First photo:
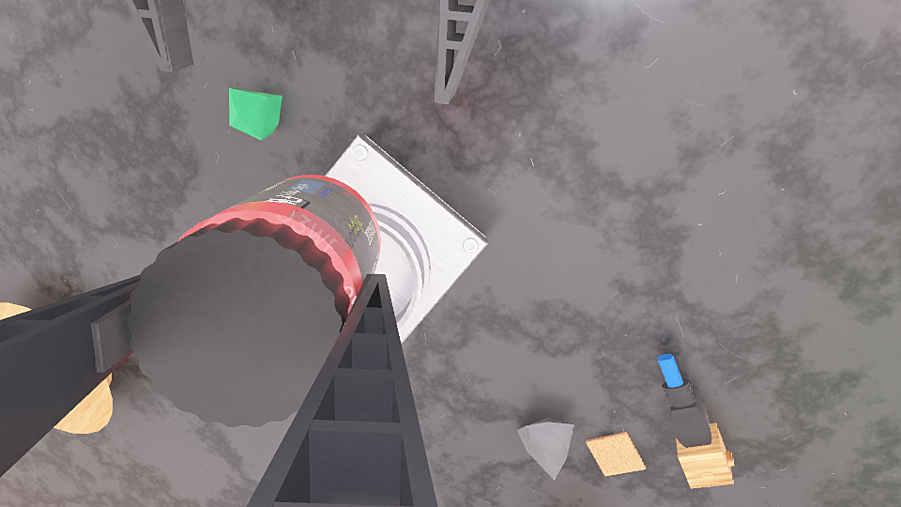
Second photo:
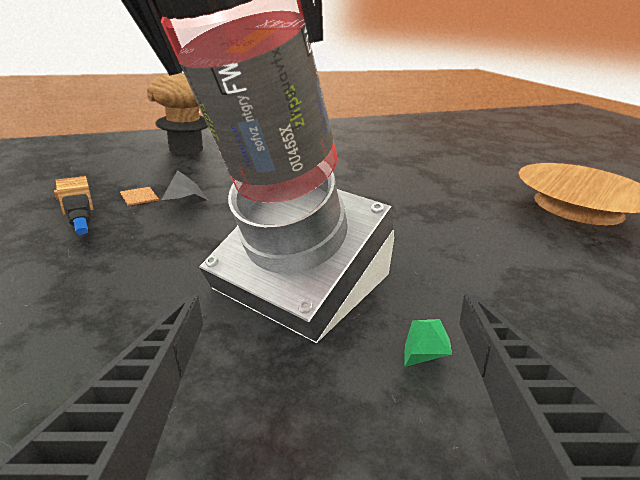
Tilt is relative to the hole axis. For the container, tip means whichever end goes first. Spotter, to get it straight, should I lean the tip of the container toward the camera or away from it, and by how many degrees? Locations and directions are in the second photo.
Away from the camera, 5°
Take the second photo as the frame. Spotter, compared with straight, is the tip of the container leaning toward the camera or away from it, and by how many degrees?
Toward the camera, 5°
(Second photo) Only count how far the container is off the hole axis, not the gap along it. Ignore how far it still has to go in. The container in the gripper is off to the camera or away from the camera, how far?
To the camera, 21.5 mm.
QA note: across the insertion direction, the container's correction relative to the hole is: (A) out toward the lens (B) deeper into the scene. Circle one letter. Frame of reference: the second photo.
B
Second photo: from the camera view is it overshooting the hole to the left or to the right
to the right
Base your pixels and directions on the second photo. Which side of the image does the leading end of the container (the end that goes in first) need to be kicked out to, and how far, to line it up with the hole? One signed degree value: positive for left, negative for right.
2°
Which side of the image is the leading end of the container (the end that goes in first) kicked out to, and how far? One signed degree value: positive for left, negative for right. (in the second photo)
-2°
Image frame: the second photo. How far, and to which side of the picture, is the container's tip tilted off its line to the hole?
2° to the right
